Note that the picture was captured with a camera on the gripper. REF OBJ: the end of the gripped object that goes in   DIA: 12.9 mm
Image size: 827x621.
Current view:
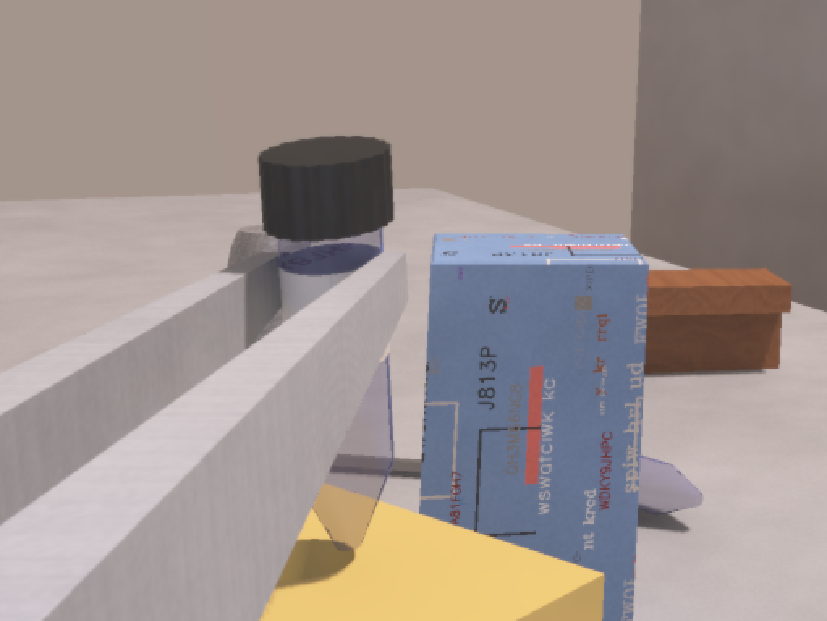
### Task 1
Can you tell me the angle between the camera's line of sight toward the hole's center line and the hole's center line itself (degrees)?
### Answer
68
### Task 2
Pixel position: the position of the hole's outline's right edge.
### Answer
(355, 554)
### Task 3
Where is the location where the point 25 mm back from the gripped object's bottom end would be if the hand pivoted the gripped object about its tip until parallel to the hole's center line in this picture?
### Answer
(357, 360)
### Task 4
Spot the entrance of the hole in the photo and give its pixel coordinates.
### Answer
(301, 558)
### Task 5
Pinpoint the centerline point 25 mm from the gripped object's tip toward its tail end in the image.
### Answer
(338, 370)
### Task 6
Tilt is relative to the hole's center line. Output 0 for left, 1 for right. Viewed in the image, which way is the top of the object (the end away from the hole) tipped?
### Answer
0
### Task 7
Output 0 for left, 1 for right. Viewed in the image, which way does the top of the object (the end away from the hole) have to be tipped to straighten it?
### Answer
1
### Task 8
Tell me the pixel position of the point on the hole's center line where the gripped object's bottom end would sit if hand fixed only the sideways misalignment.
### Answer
(302, 545)
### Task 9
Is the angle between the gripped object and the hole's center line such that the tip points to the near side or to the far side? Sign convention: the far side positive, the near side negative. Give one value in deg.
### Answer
8
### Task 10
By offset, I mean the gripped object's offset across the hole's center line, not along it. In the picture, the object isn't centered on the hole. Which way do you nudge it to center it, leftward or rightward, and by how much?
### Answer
Leftward, 6.0 mm
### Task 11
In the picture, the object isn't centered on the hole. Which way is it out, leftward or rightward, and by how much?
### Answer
Rightward, 6.0 mm
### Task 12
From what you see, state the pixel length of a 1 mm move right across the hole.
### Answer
8.0
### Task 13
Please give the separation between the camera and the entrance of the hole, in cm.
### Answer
19.4 cm
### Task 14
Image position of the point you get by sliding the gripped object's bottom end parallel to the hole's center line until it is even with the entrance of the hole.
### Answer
(348, 558)
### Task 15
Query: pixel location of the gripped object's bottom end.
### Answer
(349, 545)
